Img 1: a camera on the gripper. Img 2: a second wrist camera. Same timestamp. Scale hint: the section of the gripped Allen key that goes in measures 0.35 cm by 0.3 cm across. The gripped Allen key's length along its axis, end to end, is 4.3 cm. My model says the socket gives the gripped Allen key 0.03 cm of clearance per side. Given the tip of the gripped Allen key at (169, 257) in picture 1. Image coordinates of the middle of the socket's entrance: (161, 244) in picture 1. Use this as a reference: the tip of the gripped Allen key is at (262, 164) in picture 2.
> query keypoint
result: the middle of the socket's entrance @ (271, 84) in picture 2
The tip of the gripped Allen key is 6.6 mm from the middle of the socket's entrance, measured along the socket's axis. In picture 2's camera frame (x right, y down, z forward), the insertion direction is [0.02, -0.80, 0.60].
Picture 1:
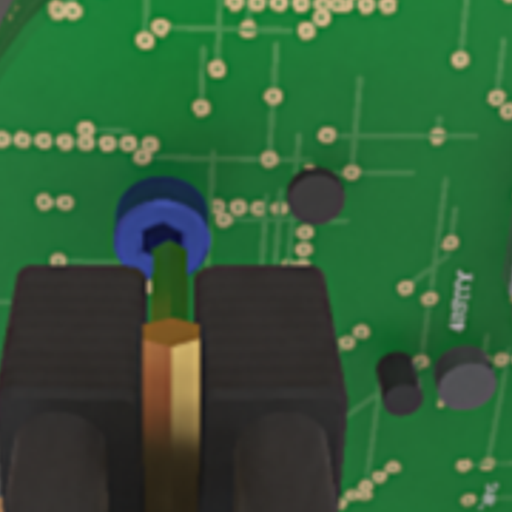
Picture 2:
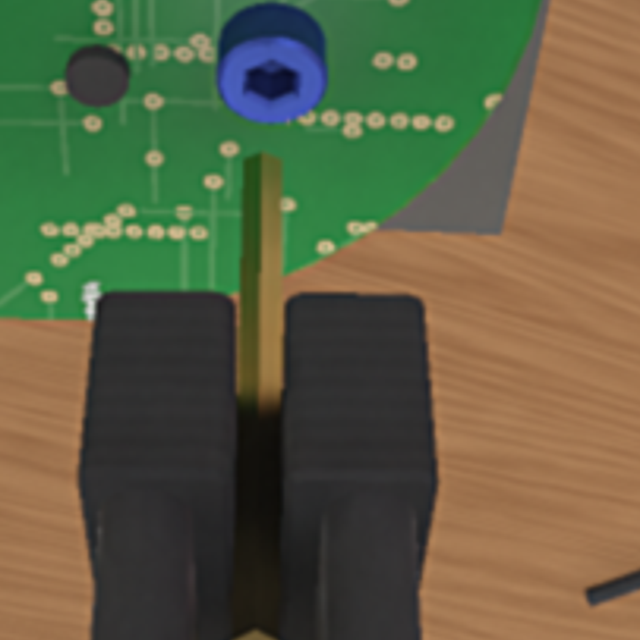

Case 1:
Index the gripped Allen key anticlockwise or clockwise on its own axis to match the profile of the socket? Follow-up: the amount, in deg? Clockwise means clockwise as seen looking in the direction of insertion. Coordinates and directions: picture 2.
Clockwise, 2 degrees

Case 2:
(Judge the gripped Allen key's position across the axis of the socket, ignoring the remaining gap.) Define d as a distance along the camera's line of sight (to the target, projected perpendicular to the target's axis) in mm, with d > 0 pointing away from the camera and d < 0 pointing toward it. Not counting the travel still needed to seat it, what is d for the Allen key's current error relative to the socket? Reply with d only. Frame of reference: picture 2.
2.7

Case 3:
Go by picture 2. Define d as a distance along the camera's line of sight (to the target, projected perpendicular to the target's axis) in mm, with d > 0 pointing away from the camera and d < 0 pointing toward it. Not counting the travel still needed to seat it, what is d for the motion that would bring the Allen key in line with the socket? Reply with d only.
-2.7

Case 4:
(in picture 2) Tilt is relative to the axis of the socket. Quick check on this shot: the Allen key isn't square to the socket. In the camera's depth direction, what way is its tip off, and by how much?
Toward the camera, 7°

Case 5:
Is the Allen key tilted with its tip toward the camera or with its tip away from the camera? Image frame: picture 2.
It's tilted 7° with its tip toward the camera.

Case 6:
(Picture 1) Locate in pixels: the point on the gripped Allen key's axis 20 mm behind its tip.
(170, 370)

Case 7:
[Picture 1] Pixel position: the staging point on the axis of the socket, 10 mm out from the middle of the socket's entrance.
(161, 304)

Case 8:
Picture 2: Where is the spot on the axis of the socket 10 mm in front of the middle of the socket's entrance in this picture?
(271, 168)

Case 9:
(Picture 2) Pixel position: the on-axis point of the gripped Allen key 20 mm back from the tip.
(259, 381)

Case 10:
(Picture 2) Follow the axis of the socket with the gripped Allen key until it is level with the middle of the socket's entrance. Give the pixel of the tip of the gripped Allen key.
(262, 110)

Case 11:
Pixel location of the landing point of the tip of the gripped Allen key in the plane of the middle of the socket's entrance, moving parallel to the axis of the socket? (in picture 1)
(169, 219)

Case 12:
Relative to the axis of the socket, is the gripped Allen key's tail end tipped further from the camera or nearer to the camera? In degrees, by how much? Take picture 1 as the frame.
Nearer, 7 degrees

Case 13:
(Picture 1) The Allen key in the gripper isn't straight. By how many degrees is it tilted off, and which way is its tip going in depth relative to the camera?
7°, tip away from the camera
